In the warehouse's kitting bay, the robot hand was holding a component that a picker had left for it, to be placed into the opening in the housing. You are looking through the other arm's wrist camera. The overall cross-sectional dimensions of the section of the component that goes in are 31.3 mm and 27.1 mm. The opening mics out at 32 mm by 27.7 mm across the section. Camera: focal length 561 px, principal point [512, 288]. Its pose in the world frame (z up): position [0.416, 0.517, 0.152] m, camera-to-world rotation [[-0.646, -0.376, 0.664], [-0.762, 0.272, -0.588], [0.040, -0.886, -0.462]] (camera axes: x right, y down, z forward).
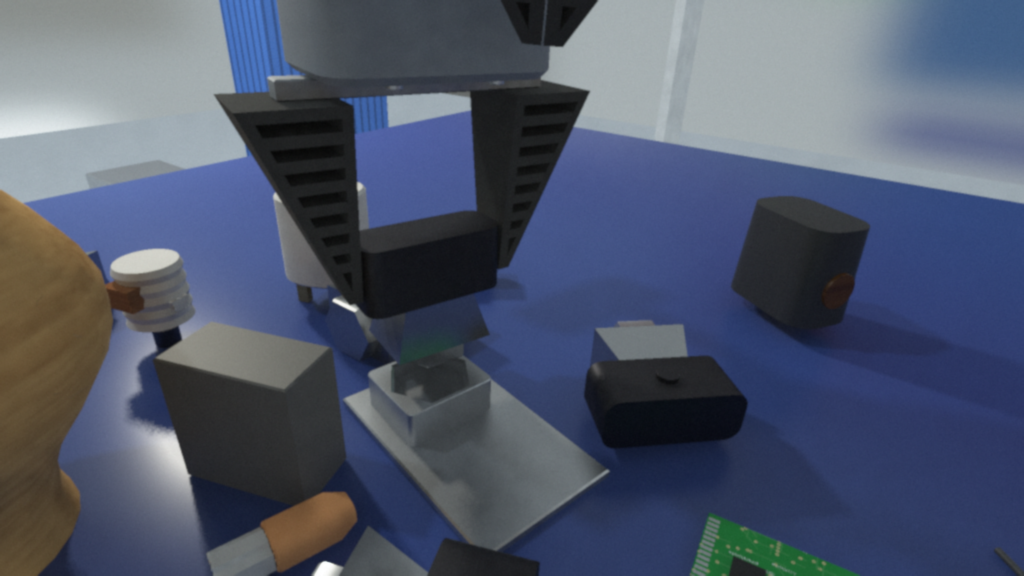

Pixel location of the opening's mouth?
[429, 375]
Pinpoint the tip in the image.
[430, 346]
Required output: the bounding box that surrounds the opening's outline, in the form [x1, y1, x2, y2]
[393, 353, 466, 399]
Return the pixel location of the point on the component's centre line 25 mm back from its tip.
[428, 292]
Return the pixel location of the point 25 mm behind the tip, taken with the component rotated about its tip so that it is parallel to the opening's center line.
[428, 292]
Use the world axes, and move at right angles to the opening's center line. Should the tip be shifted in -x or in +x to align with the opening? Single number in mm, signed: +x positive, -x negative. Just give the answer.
-10.8
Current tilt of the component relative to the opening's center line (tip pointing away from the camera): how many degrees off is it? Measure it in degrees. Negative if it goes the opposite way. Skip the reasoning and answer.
0
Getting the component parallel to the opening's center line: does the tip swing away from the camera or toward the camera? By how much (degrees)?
0 degrees
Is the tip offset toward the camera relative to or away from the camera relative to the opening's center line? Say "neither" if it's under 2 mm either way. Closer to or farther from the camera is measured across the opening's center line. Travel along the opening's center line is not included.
Away
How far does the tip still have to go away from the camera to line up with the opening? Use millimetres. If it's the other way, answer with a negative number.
-13.0
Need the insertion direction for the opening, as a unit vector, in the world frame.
[0.00, 0.00, -1.00]
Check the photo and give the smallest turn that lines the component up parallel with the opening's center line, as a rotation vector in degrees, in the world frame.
[0, 0, 0]
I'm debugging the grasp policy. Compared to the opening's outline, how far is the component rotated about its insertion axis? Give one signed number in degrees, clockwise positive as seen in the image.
5°
